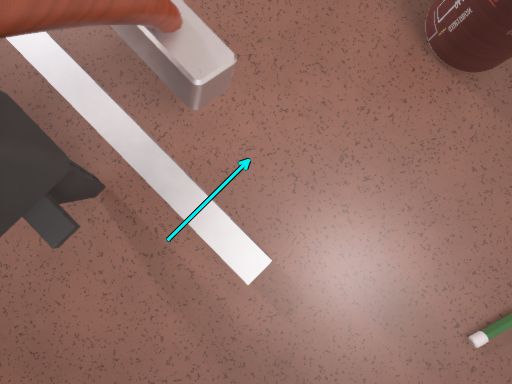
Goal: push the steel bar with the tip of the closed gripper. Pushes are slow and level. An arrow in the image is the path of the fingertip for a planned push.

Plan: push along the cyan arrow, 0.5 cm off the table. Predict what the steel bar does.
It slides, and turns counterclockwise by about 30° (seen from above).
